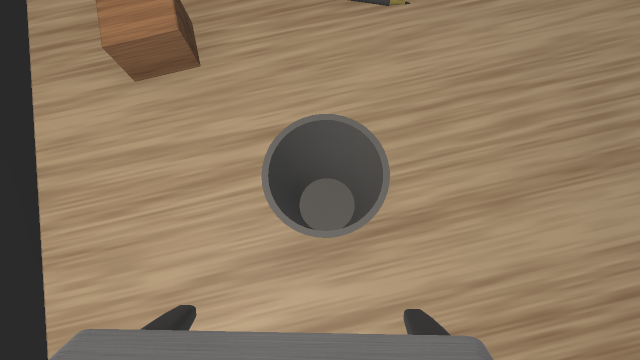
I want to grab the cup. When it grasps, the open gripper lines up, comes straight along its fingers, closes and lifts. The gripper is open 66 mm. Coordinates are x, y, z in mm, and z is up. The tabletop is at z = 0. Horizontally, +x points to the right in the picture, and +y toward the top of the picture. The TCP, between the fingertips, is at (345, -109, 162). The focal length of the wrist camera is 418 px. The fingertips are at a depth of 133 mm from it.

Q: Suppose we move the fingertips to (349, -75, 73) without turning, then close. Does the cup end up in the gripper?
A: No

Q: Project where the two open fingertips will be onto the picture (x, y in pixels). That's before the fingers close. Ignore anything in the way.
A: (259, 236) and (380, 238)

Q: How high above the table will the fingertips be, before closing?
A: 73 mm
